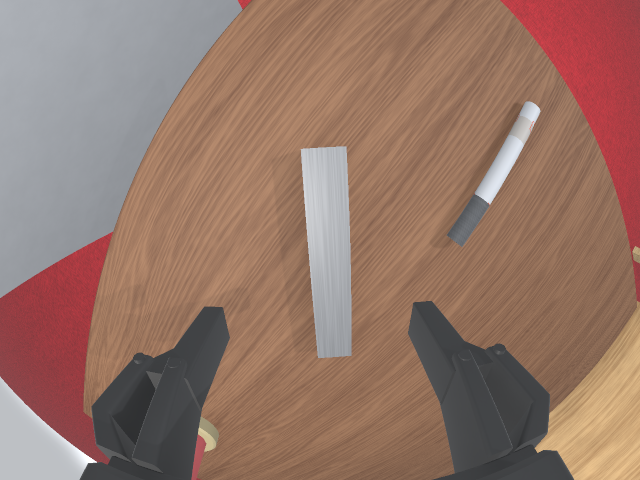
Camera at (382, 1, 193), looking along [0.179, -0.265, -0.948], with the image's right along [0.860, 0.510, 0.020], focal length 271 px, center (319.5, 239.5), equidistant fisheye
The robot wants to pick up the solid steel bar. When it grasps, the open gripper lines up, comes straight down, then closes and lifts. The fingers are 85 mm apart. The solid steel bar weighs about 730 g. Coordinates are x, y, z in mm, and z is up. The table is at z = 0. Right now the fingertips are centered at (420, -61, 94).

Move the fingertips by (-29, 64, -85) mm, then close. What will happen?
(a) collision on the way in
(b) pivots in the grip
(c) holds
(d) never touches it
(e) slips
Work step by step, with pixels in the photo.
Open fingertips: (264, 158) and (389, 157)
Their height above the table: 9 mm
Way in: clear.
The fingers overlap it by 10 mm from their tips.
Width at the pads: 29 mm
Once gripped, the pads press on it head-on.
Weight: about 730 g
Center of mass: (329, 264), 78 mm horizontally from the middle of where it's gripped
That's more twist than the pads can resist.
Answer: b

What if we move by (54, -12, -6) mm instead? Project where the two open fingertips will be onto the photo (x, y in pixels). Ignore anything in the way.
(313, 373) and (457, 358)

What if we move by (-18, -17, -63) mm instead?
(220, 274) and (344, 272)

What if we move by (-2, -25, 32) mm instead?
(185, 400) and (388, 405)

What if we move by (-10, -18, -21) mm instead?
(209, 314) and (363, 313)

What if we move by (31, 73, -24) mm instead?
(363, 211) and (508, 212)

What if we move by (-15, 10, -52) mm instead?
(235, 250) and (375, 247)

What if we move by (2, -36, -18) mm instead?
(217, 347) and (363, 348)

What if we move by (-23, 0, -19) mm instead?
(198, 281) and (364, 279)
